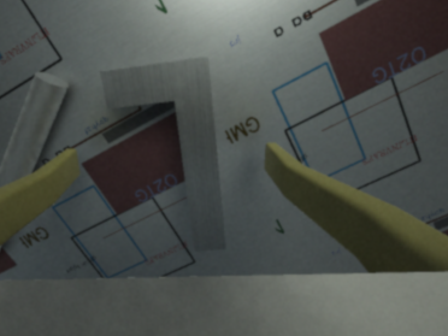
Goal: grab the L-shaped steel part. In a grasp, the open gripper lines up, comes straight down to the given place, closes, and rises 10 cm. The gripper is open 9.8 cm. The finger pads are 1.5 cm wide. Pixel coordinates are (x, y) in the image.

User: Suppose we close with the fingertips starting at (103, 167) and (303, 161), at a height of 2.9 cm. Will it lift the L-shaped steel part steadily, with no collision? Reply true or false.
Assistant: true
